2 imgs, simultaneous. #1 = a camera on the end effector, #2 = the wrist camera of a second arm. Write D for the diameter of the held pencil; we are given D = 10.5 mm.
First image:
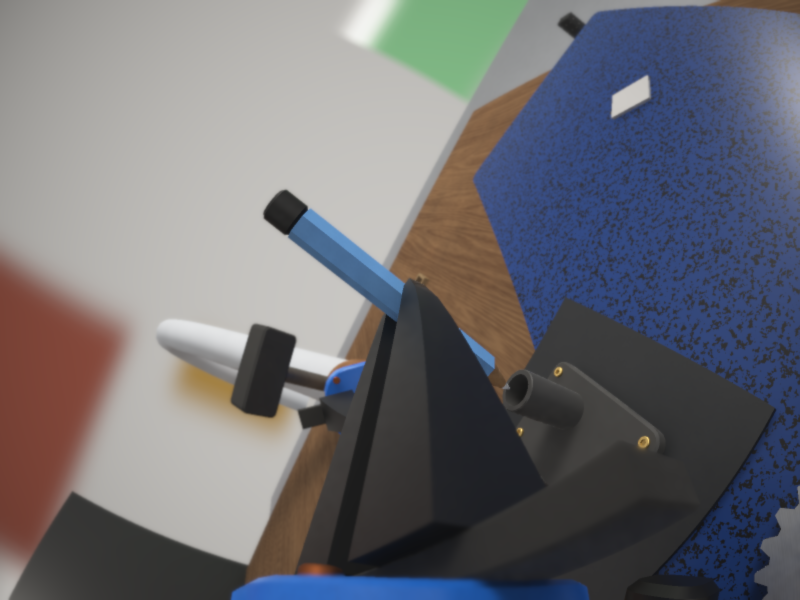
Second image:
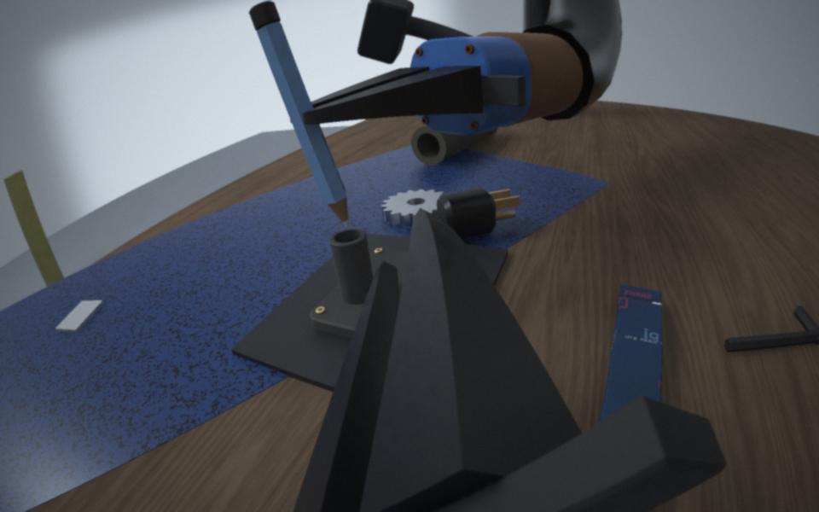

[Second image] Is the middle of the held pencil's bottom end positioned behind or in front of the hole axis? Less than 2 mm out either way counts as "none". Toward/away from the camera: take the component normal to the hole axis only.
none
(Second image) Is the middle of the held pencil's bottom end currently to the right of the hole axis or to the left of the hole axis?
Right
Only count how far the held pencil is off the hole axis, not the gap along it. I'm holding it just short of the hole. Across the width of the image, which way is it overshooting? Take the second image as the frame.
To the right.
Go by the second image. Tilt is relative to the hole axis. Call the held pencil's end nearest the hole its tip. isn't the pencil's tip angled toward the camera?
yes
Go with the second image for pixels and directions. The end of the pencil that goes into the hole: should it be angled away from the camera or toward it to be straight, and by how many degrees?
Away from the camera, 4.9°
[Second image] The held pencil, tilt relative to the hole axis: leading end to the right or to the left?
Right
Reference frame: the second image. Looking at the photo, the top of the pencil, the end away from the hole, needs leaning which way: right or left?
right
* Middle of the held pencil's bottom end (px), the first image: (508, 388)
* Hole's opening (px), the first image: (516, 389)
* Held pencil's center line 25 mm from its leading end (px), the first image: (459, 349)
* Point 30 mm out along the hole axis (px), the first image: (447, 361)
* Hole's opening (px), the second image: (347, 236)
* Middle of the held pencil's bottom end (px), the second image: (347, 226)
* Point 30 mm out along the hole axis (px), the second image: (335, 167)
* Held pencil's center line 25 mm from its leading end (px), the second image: (325, 172)
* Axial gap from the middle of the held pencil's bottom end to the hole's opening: 4.0 mm
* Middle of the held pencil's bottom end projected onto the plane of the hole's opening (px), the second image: (349, 235)
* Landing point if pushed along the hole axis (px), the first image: (516, 392)
